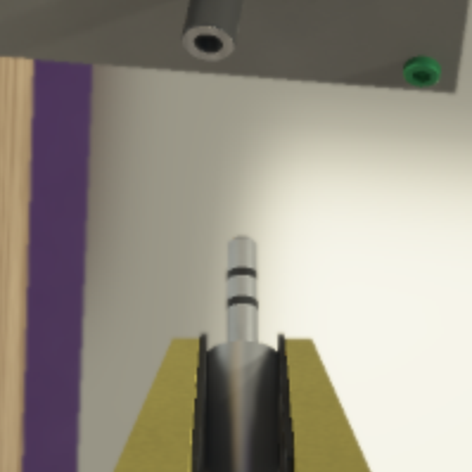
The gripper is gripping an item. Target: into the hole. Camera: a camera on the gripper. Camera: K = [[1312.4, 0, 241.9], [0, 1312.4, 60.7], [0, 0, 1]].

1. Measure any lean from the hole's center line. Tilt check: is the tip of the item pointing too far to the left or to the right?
left

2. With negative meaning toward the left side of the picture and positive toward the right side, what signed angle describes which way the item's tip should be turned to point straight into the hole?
+8°

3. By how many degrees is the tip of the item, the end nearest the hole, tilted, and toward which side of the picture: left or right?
8° to the left

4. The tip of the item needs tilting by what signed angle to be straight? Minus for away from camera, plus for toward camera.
-4°

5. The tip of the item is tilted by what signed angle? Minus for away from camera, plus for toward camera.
+4°

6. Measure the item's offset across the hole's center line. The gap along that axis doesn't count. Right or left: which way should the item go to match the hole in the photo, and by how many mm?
Left, 8.3 mm

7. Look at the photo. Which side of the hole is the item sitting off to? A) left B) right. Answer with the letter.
B
